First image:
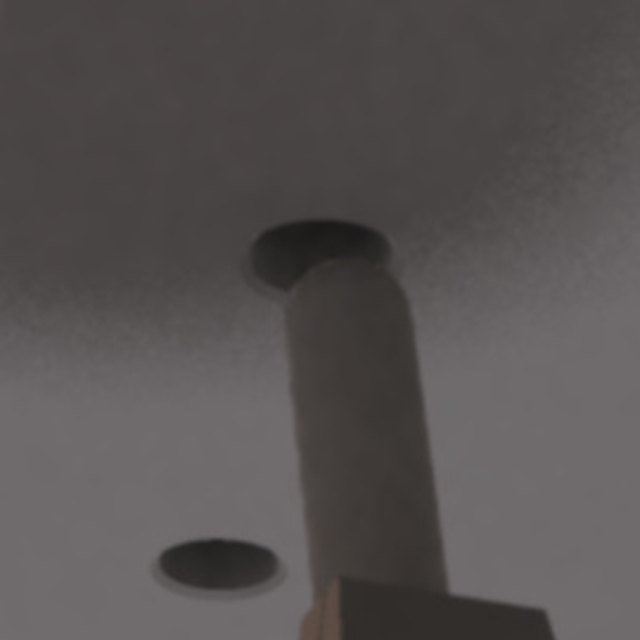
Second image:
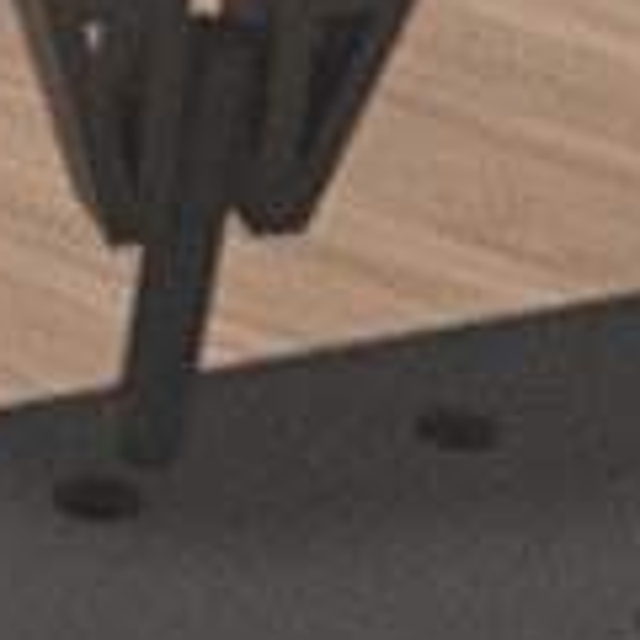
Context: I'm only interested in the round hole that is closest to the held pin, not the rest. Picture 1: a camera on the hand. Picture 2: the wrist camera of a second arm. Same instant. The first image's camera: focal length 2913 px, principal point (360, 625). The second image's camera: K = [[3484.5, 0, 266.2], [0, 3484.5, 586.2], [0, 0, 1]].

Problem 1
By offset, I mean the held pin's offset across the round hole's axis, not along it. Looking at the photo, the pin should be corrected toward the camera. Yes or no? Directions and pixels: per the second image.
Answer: Yes
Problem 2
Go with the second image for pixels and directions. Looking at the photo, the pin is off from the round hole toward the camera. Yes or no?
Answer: No
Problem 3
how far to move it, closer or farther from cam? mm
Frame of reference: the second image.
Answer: closer, 1 mm
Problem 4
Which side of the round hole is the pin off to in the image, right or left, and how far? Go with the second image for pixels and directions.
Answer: Right, 3 mm
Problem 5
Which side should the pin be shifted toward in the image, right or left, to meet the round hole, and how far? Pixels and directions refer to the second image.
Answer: Left, 3 mm
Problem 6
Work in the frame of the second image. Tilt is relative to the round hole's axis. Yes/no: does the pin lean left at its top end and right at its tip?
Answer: no
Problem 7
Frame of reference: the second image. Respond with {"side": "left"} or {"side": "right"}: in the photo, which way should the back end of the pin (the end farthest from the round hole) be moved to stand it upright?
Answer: {"side": "left"}
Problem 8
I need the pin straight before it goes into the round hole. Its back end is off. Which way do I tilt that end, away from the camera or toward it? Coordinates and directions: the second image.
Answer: Away from the camera.
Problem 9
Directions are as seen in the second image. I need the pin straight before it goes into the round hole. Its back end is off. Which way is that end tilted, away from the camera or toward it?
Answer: Toward the camera.
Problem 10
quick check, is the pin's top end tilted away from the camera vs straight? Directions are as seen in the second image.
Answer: no
